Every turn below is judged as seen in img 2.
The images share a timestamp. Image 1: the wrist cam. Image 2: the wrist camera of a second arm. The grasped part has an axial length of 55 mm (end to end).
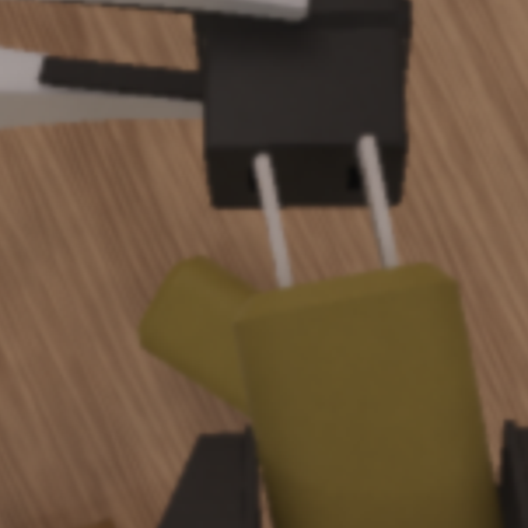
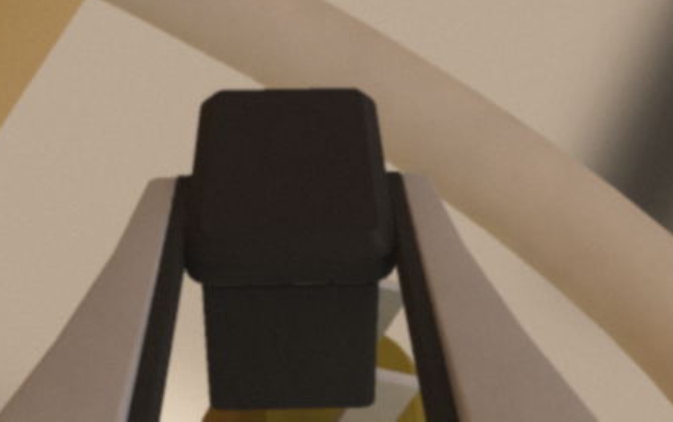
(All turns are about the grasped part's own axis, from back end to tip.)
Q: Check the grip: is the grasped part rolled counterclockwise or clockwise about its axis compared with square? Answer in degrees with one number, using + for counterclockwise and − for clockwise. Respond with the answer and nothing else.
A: 1.7
